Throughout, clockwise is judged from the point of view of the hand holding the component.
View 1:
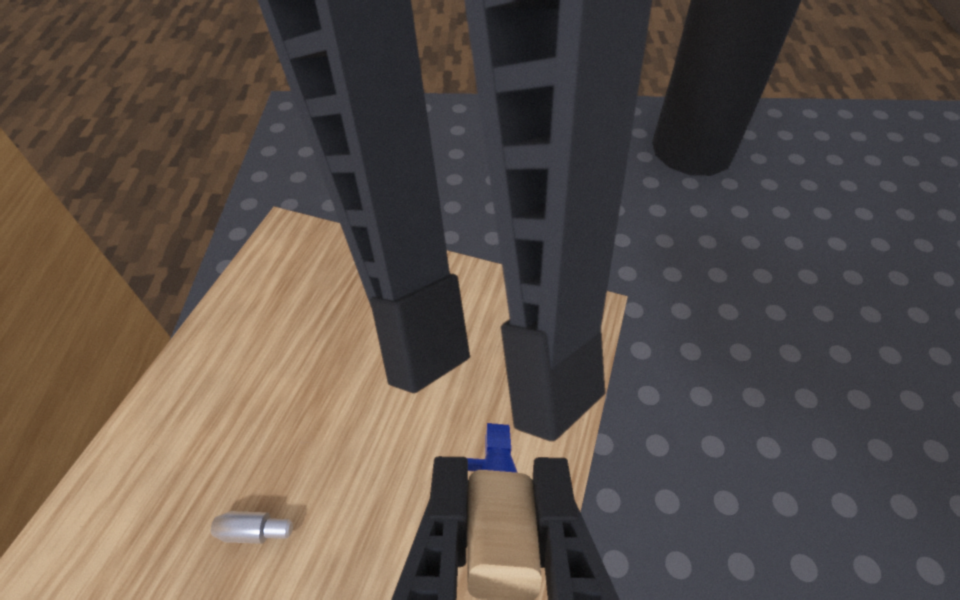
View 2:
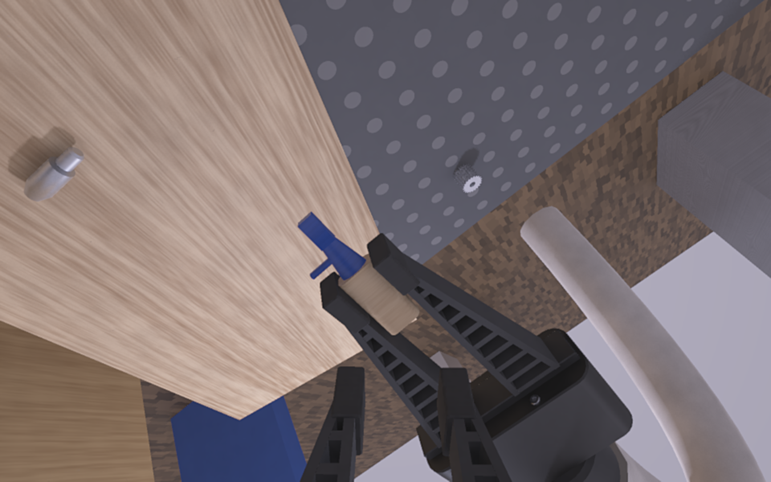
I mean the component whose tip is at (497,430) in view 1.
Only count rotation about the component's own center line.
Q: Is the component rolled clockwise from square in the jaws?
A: yes
